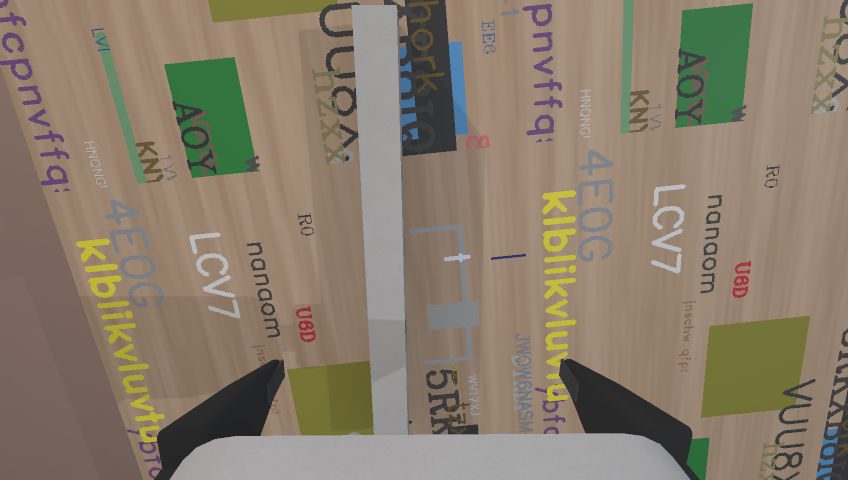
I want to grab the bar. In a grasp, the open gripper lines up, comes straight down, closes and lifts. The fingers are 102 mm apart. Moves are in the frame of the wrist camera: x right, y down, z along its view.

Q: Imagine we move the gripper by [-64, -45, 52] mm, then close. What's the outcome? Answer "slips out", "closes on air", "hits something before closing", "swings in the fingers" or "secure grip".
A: hits something before closing
